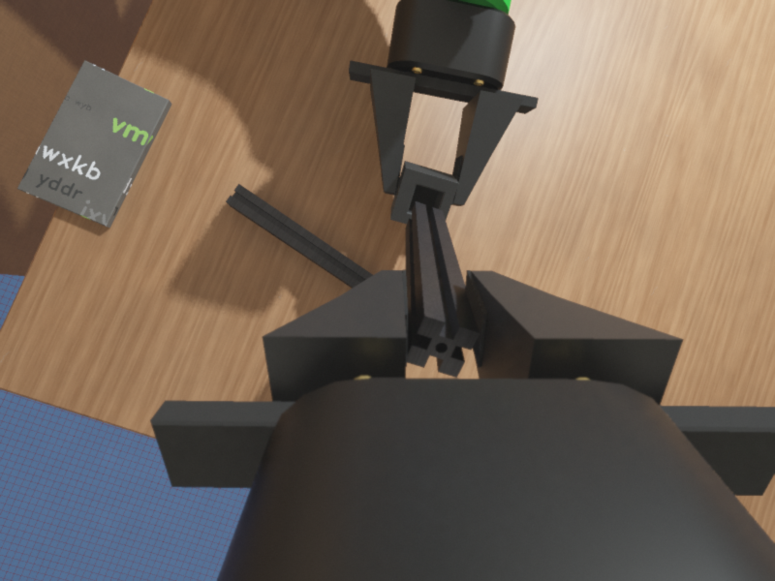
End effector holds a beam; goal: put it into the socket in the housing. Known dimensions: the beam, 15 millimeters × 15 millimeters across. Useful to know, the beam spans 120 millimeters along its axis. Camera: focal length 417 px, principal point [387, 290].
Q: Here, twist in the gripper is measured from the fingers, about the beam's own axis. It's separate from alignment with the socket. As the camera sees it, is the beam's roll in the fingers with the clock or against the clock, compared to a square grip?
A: with the clock
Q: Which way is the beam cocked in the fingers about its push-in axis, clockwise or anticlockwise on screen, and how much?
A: clockwise, 19°
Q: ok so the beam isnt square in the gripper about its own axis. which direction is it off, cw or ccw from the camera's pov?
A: cw
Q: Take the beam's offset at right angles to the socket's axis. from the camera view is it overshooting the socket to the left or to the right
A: to the left
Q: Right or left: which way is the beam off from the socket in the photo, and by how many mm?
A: Left, 2.2 mm
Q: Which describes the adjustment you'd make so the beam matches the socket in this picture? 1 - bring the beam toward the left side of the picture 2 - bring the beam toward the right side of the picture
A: 2
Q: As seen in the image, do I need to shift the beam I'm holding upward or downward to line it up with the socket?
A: upward
